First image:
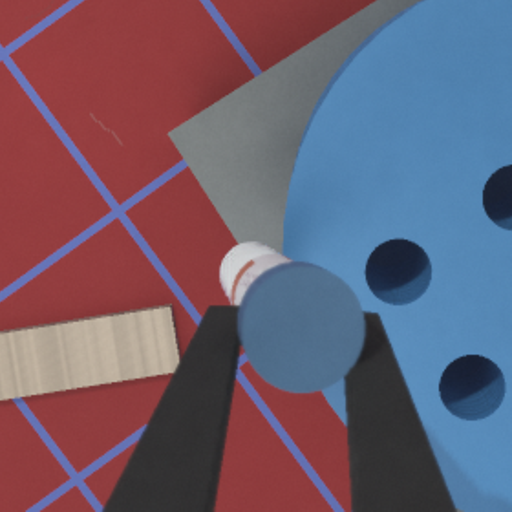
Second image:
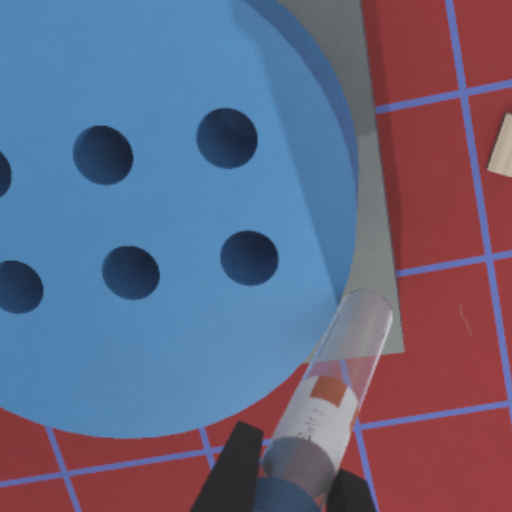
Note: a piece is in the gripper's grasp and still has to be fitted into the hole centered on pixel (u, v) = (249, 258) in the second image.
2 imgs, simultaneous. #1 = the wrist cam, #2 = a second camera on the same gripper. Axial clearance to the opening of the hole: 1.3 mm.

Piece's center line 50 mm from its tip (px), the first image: (279,303)
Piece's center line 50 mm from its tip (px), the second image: (309,443)
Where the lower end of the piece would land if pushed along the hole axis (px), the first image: (251,271)
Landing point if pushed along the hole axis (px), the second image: (366,309)
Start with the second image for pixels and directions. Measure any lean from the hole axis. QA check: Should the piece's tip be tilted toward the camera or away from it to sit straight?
The tip should be tilted 6° away from the camera.
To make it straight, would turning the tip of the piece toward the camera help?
No
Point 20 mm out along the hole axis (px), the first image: (407,297)
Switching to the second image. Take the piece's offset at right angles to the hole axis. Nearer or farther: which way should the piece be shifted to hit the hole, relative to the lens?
Nearer
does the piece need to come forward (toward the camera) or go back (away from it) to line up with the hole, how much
forward, 7.2 mm
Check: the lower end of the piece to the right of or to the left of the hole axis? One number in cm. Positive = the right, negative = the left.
+2.78
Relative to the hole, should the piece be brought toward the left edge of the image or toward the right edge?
It should be brought toward the left edge.
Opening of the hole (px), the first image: (398,272)
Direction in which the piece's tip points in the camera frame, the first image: [-0.17, 0.11, 0.98]
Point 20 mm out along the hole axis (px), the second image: (236,292)
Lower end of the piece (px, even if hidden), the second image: (366,312)
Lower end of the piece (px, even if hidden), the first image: (251,273)
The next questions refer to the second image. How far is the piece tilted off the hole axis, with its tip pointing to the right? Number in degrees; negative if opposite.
+10
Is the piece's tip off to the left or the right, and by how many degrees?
The right, 10°
